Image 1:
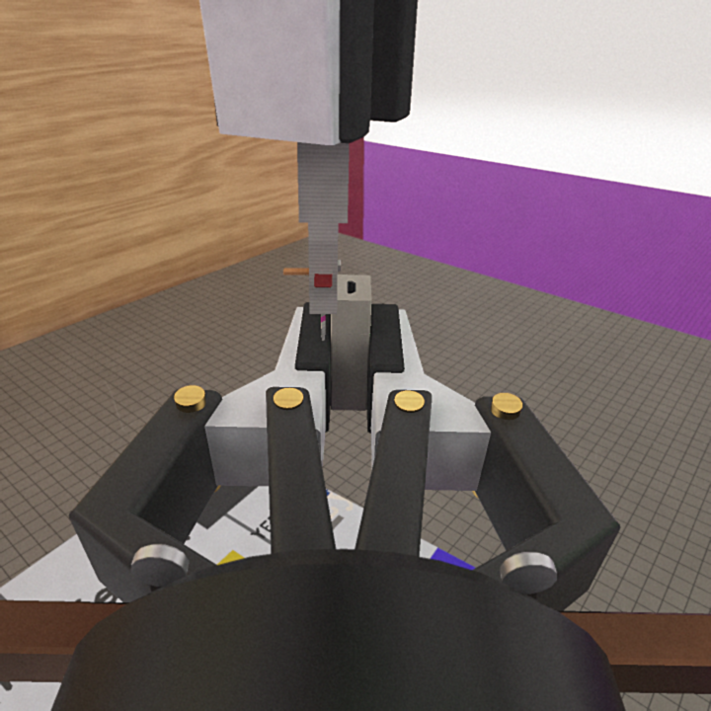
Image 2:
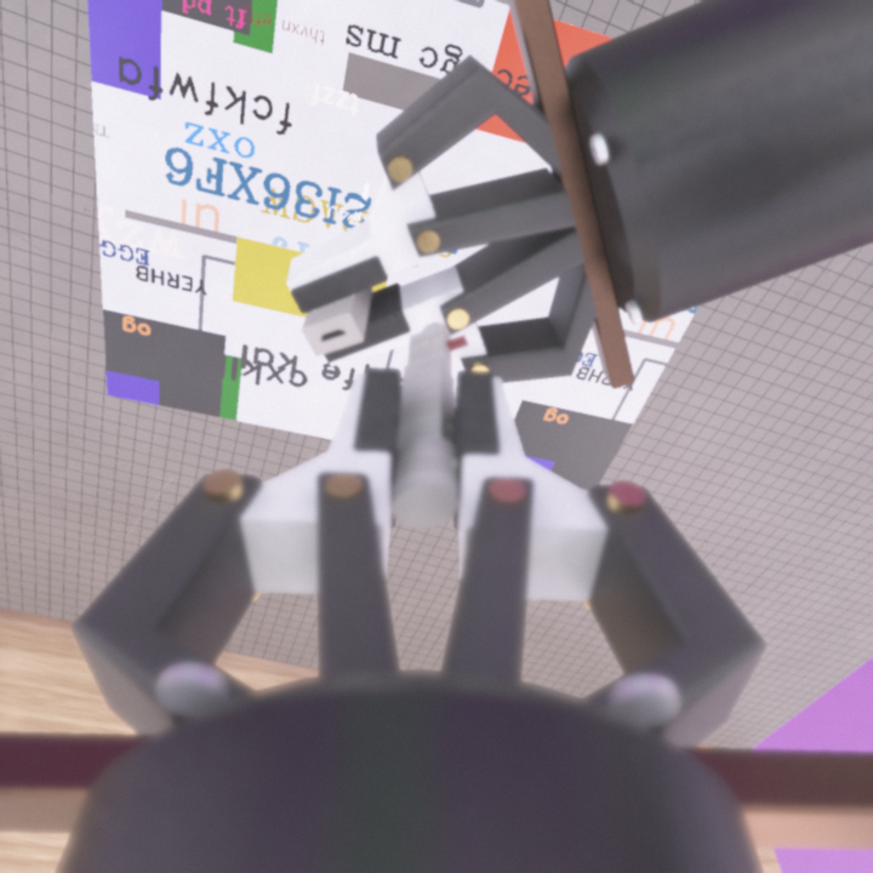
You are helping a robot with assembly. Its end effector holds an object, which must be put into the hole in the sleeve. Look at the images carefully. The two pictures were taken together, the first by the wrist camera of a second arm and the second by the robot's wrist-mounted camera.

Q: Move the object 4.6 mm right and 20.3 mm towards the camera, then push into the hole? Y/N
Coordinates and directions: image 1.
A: No. That move goes the wrong way. Roll the object 3 deg clockwise, as seen from its tail end. Move the object 4.6 mm right and 20.3 mm away from the camera. Then slide it straight in.
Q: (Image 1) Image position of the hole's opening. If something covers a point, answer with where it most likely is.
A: (351, 287)
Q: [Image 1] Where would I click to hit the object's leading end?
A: (323, 336)
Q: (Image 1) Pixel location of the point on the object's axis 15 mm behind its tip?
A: (323, 241)
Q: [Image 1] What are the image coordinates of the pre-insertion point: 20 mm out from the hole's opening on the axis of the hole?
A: (354, 175)
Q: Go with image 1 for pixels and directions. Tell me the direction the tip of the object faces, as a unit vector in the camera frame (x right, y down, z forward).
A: [-0.03, 0.85, 0.52]
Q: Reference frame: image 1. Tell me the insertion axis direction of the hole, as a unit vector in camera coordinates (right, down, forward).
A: [-0.03, 0.85, 0.52]
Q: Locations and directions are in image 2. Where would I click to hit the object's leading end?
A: (431, 323)
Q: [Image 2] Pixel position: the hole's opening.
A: (332, 335)
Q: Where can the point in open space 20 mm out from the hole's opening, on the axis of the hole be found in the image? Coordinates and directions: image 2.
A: (318, 388)
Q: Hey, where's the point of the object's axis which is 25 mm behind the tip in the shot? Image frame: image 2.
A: (428, 391)
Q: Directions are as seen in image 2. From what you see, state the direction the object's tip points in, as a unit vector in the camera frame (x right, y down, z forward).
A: [0.01, -0.61, 0.79]
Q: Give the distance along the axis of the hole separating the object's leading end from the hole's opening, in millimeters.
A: 1.0
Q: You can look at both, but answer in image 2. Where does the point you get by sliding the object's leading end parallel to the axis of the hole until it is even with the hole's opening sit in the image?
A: (431, 321)
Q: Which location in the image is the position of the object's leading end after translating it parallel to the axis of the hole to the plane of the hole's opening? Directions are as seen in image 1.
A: (323, 342)
